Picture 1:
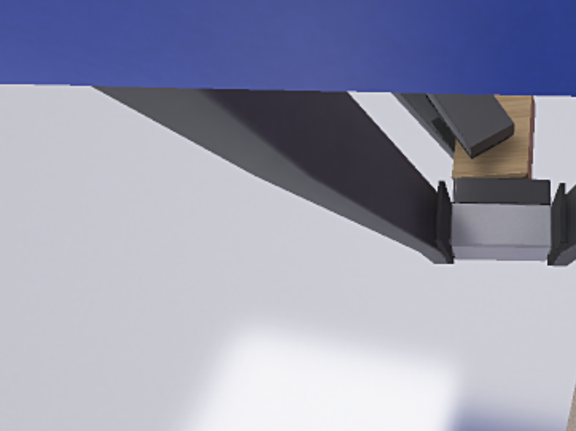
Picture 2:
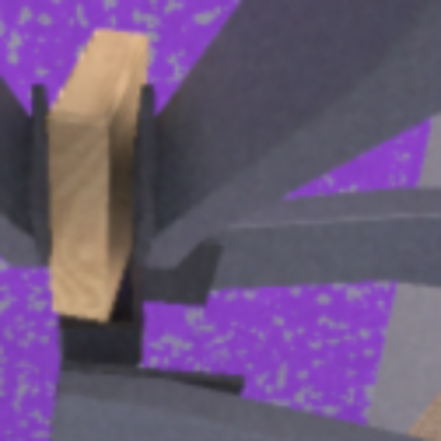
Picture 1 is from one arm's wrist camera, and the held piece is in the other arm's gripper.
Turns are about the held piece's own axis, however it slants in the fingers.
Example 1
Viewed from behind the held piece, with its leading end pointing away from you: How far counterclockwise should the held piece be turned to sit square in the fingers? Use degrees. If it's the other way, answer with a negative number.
14

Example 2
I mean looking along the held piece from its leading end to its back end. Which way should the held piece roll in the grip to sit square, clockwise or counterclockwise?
Clockwise

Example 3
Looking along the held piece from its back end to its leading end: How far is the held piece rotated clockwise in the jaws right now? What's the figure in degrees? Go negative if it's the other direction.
14

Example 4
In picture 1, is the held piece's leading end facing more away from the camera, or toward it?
Toward

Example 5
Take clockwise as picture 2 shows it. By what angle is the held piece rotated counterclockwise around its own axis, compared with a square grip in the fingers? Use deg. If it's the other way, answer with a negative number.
-14
